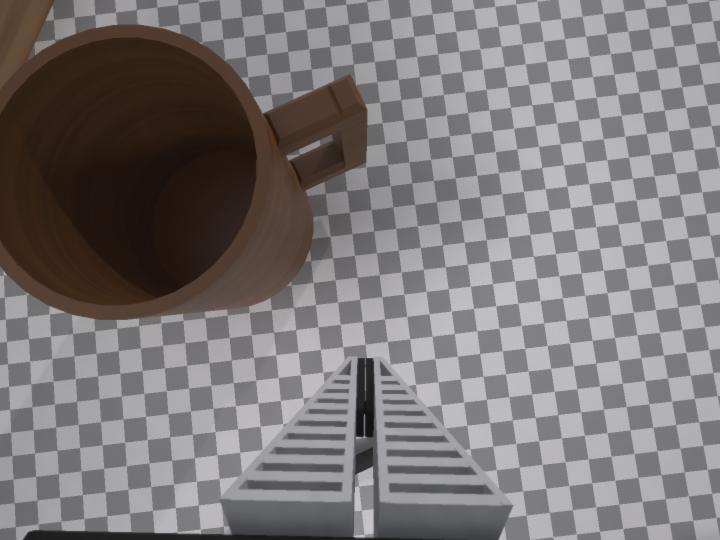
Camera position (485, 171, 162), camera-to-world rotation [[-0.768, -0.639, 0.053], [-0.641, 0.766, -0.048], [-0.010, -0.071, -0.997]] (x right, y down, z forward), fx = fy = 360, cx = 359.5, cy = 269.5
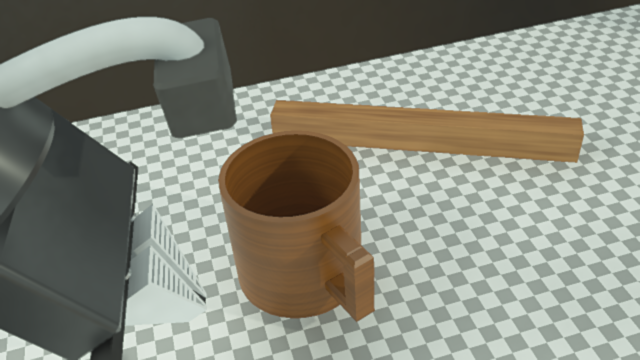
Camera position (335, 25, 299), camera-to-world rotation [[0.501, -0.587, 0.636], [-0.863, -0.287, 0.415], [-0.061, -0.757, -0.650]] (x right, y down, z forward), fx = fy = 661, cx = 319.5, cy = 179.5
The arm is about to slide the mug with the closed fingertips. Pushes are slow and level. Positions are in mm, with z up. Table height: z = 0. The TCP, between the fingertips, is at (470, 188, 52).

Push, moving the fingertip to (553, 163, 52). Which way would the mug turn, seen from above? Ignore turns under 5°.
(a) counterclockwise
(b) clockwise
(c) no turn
a

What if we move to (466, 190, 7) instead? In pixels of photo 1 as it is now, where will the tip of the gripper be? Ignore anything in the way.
(369, 358)

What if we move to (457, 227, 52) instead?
(314, 501)
